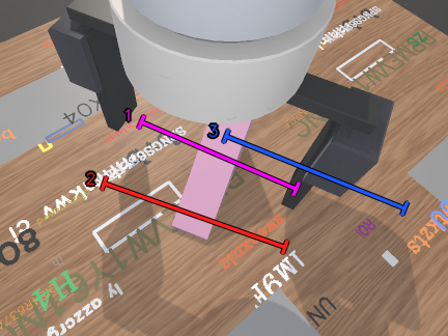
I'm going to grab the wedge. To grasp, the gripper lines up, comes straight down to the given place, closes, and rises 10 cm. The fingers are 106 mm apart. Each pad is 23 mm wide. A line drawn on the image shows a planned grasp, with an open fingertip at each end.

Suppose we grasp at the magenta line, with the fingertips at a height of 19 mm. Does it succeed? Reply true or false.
true
